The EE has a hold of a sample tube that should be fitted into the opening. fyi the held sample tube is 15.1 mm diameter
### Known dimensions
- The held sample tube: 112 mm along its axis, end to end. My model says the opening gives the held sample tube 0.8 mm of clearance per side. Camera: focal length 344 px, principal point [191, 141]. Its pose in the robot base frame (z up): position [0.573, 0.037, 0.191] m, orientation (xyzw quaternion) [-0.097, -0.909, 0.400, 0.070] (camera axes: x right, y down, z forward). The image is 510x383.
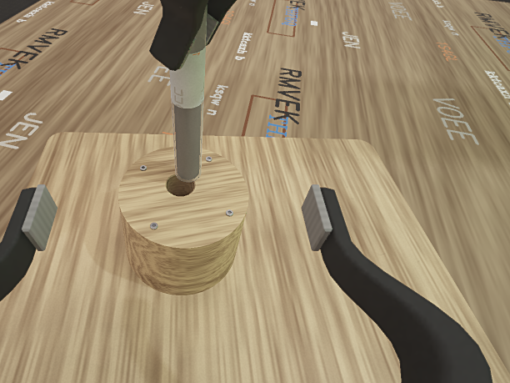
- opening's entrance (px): [180, 184]
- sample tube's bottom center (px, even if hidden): [188, 172]
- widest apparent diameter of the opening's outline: 28 px
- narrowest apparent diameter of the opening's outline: 22 px
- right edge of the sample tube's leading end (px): [199, 173]
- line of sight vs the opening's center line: 41°
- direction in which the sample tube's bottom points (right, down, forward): [0.00, 0.69, 0.73]
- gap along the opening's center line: 5.7 mm
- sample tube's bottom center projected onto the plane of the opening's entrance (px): [187, 179]
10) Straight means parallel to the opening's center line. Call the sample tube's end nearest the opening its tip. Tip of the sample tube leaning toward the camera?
No
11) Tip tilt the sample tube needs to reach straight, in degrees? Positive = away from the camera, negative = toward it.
-5°
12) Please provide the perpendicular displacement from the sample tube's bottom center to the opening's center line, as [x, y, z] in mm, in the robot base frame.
[5.1, 3.1, 0.0]
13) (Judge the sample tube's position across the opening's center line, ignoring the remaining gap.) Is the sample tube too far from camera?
Yes
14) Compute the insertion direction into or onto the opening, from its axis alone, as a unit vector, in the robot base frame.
[0.00, 0.00, -1.00]
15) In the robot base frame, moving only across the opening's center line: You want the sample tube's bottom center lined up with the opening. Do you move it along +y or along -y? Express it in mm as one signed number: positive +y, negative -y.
3.1
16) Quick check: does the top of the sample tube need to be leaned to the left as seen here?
No.
